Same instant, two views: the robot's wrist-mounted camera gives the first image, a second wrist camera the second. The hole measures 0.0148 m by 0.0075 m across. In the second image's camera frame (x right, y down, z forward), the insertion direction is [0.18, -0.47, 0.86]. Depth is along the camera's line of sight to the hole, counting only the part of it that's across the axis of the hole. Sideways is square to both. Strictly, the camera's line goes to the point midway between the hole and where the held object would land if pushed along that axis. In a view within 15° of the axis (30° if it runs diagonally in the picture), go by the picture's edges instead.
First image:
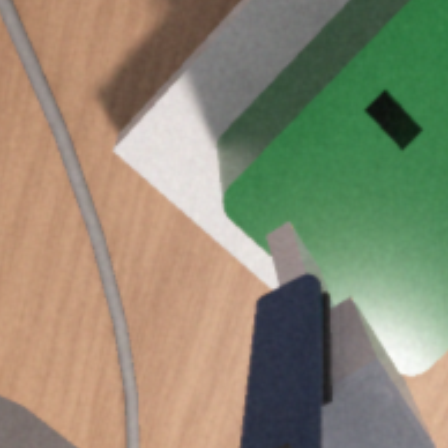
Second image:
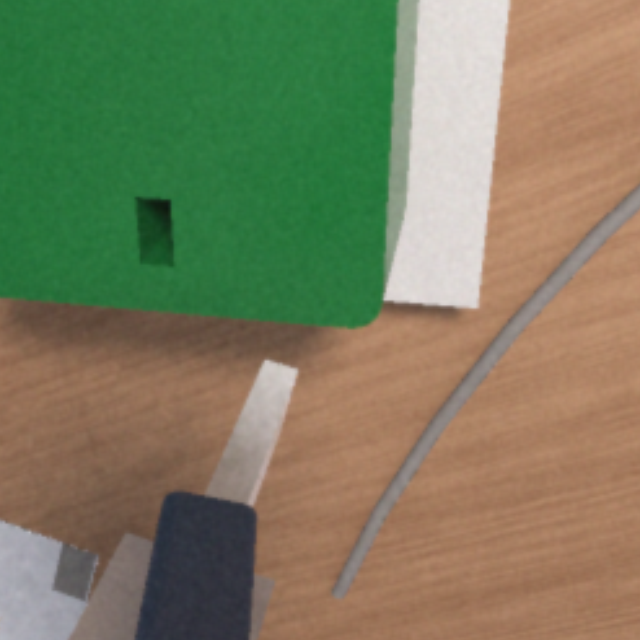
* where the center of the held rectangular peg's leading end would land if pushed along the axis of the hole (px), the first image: (275, 191)
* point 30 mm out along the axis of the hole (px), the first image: (421, 149)
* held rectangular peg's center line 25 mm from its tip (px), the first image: (309, 300)
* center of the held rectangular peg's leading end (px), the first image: (293, 252)

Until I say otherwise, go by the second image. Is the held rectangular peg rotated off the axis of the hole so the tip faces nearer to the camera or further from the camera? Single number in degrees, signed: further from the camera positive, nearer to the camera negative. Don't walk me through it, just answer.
+1
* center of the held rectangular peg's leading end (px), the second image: (272, 397)
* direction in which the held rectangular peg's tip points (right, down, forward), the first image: [-0.17, -0.46, 0.87]
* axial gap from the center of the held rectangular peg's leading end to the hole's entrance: 45 mm

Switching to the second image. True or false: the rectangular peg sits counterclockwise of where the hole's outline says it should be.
False.

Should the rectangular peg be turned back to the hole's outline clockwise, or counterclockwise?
counterclockwise
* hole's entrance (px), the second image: (155, 232)
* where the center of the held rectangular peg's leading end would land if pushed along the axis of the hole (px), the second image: (317, 284)

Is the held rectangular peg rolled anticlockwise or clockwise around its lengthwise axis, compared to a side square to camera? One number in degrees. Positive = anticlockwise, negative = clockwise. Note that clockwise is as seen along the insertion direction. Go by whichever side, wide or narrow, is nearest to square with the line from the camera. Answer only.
+5
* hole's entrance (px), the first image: (394, 120)

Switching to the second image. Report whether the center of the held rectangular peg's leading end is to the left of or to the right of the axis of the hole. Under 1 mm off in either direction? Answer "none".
right
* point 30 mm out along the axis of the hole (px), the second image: (103, 293)
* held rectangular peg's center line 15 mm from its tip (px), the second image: (252, 446)
